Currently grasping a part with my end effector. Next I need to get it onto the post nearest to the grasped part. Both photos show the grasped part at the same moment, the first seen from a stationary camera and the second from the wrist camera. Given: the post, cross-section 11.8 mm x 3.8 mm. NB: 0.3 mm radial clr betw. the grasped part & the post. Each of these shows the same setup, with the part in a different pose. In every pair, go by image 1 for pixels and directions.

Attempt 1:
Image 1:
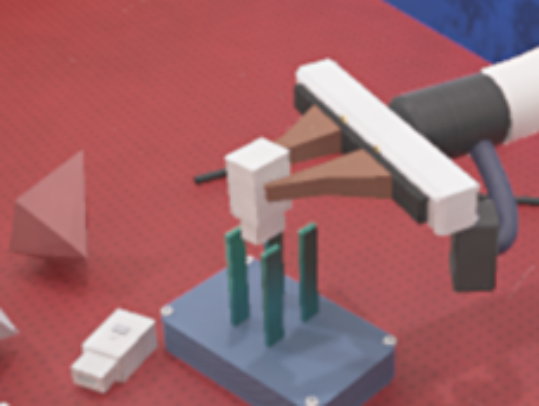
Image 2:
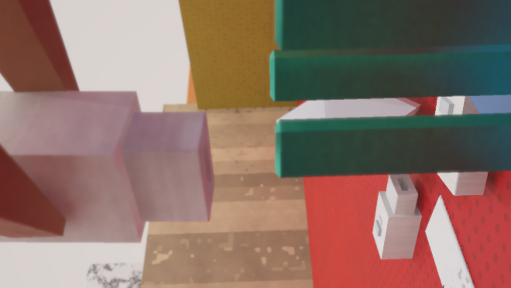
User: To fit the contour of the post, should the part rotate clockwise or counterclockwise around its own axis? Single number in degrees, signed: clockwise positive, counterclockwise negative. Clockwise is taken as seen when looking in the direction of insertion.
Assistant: -1

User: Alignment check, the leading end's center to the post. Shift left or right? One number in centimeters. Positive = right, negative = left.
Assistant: 0.30

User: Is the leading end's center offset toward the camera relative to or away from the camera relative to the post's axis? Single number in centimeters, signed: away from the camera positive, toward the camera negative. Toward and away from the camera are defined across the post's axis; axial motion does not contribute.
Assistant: -0.30

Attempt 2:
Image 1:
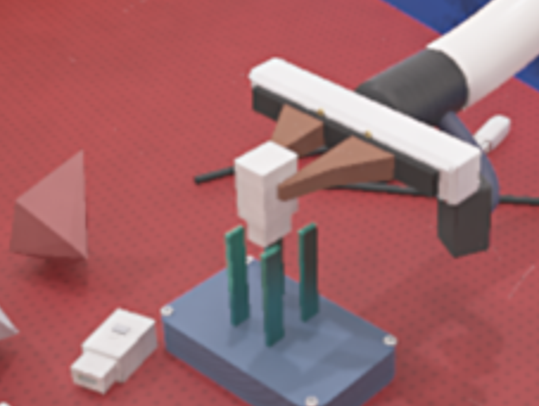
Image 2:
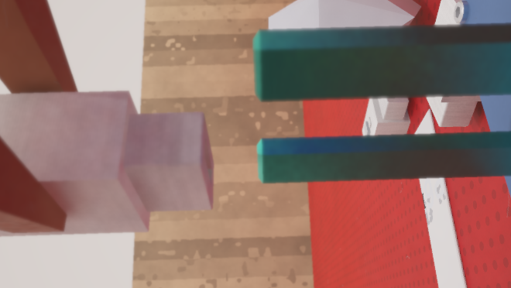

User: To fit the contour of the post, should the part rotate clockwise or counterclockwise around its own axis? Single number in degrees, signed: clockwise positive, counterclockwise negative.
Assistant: 0

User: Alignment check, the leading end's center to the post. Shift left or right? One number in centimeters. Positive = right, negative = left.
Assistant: 0.00

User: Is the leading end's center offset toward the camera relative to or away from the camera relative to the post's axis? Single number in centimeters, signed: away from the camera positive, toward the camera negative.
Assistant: 0.00
